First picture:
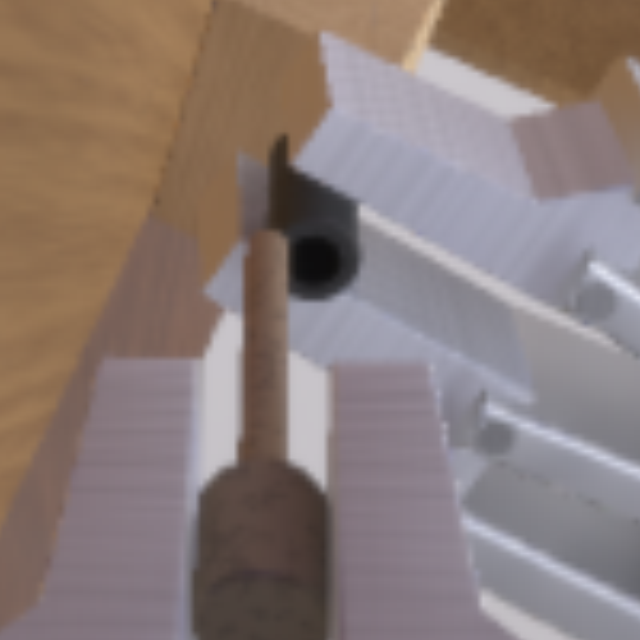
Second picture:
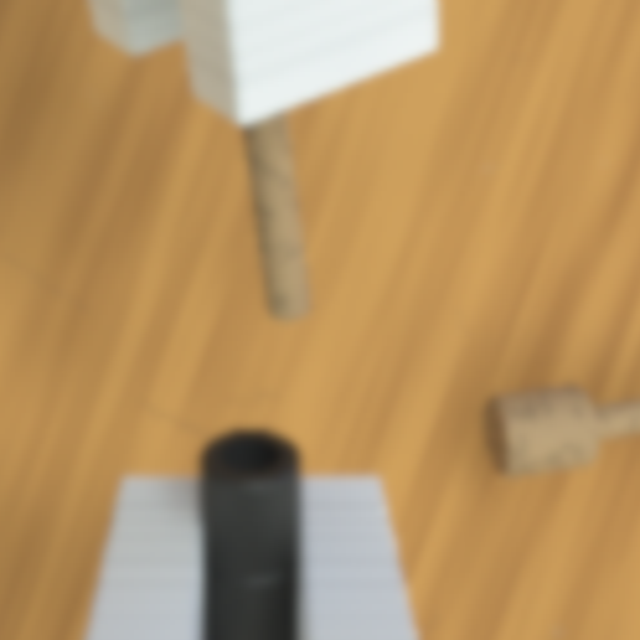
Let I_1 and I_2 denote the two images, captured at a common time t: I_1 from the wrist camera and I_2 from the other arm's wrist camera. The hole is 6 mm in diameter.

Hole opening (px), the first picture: (313, 260)
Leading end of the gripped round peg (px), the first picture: (267, 248)
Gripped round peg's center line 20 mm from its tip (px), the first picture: (264, 386)
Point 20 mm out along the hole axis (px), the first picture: (315, 364)
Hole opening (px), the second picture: (250, 454)
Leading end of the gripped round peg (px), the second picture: (289, 308)
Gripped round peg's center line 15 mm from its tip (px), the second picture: (272, 177)
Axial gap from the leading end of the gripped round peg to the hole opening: 11.4 mm
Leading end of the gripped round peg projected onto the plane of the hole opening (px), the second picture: (288, 408)
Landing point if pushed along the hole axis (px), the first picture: (268, 194)
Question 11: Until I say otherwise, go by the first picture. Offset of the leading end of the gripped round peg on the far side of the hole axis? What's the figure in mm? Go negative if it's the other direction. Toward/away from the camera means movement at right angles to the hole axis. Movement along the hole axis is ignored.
-7.6
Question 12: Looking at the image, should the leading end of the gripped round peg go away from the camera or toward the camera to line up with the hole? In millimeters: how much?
7.6 mm away
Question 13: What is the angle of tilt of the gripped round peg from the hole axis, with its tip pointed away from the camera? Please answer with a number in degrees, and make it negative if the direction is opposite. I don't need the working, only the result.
-8.3
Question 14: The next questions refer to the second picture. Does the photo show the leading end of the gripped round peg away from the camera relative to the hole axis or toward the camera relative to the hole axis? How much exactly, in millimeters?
8.1 mm away
